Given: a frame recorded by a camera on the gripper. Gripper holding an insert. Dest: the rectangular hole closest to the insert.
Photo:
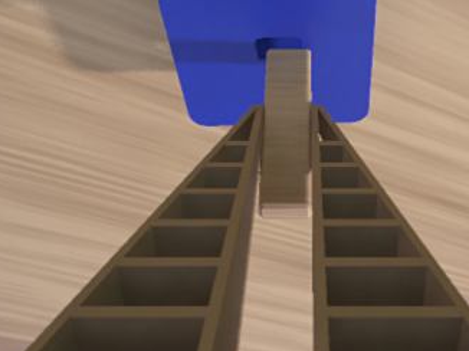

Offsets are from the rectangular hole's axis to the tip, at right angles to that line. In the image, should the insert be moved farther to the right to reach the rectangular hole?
No
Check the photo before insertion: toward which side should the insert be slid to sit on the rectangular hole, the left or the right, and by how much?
The left, 4 mm
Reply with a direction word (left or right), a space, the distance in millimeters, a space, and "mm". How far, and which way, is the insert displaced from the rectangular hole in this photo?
right 4 mm
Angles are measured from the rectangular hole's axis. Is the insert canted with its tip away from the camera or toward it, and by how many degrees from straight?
Tip toward the camera, 9°
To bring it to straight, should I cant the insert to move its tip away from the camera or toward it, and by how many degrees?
Tip away from the camera, 9°
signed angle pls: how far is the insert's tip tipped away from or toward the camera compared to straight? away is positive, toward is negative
-9°
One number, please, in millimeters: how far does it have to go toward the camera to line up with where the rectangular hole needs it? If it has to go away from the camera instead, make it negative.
+2 mm
